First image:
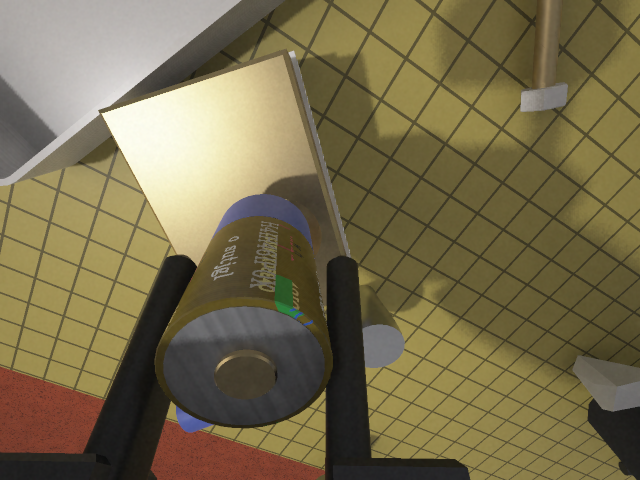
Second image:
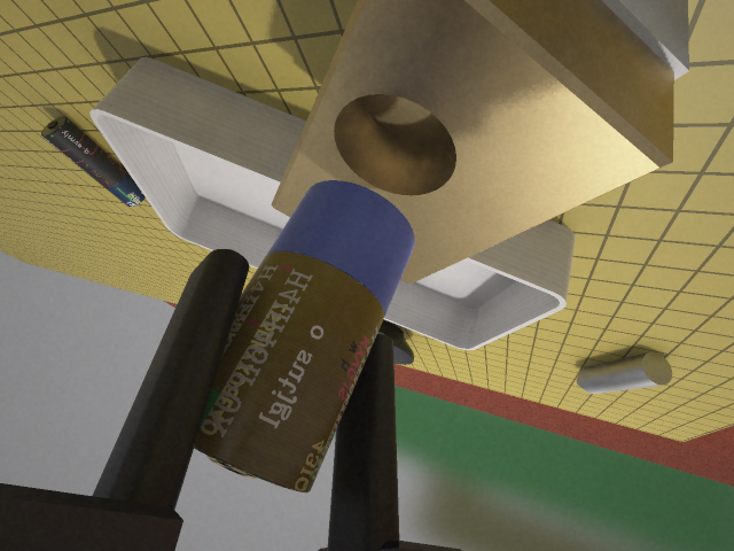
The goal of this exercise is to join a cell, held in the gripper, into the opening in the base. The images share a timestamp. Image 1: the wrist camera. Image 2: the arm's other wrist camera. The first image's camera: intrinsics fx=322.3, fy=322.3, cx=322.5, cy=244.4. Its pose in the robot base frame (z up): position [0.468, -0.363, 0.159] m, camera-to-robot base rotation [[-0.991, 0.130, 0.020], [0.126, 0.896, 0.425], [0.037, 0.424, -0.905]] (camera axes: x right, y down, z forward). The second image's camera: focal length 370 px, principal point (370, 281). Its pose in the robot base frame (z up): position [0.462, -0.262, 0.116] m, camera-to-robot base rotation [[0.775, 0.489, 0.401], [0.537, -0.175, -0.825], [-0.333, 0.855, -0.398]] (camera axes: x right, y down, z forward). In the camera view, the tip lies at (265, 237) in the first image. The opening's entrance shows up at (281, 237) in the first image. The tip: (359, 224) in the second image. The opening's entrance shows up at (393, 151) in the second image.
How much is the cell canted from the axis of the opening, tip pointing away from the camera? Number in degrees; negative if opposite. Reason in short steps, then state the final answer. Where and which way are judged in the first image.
Tip at (265, 237)
50 mm back along its center line: (246, 371)
If it were straight, that would be at (222, 373)
The difference has a component of 5.3 px toward the camera
At about 4.96 px/mm, that's 5.3 / 4.96 = 1.1 mm
Its tail end leans asin(1.1 / 50) = 1° that way, so its tip points away from the camera
Answer: 1

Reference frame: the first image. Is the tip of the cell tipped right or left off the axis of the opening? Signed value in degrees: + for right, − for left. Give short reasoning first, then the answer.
Tip at (265, 237)
50 mm back along its center line: (246, 371)
If it were straight, that would be at (222, 373)
The difference has a component of 22.8 px right
At about 6.85 px/mm, that's 22.8 / 6.85 = 3.3 mm
Its tail end leans asin(3.3 / 50) = 4° that way, so its tip points left
Answer: -4

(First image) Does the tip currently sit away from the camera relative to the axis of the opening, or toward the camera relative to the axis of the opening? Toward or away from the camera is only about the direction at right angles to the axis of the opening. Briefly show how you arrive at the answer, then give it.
The first image: tip at (265, 237), opening at (281, 237)
The second image: tip at (359, 224), opening at (393, 151)
Let g be the gap along the axis, d the offset away from the first image's camera, and s the offset to the right in the first image
s ≈ -4.8 mm
In the first image it looks 0.9 mm out along the axis: 0.41 g + 0.91 d + 0.05 s = 0.9
In the second image it looks 16.5 mm out along the axis: 0.74 g - 0.48 d - 0.47 s = 16.5
Solving: g = 15.5 mm, d = -5.7 mm
Answer: toward
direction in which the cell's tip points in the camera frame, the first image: [-0.11, -0.42, 0.90]
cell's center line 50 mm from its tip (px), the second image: (235, 458)
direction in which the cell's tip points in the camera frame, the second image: [0.38, -0.82, 0.43]
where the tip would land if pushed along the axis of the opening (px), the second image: (381, 171)
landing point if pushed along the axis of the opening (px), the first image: (271, 218)
